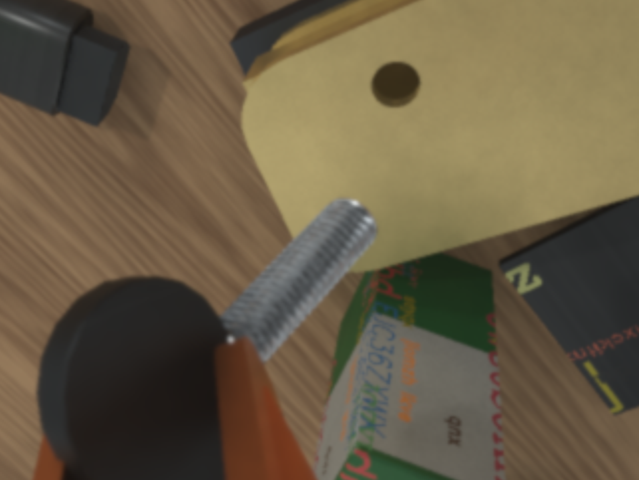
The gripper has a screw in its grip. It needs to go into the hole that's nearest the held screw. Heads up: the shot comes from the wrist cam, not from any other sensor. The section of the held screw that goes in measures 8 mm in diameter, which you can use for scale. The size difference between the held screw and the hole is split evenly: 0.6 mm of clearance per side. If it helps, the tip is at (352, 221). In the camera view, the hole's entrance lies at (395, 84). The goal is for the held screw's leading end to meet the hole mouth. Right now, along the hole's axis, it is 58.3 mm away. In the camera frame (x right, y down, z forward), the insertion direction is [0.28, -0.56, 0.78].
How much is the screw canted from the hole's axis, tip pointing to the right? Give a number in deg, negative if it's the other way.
23

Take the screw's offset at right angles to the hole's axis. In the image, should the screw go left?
No

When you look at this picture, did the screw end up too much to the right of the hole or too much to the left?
left

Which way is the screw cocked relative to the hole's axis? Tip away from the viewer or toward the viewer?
toward

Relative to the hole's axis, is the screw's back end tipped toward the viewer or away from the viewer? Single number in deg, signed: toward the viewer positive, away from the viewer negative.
-12

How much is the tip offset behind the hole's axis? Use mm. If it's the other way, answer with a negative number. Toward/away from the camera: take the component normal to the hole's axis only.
-2.2

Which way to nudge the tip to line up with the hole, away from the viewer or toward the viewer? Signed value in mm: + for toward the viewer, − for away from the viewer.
-2.2
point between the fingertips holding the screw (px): (165, 396)
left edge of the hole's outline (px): (371, 82)
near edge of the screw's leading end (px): (353, 198)
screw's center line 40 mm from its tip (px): (168, 419)
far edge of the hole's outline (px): (391, 107)
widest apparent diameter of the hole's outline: 50 px
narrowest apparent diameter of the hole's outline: 45 px
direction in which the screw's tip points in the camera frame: [0.63, -0.60, 0.50]
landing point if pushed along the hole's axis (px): (382, 71)
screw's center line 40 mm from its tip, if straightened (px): (311, 421)
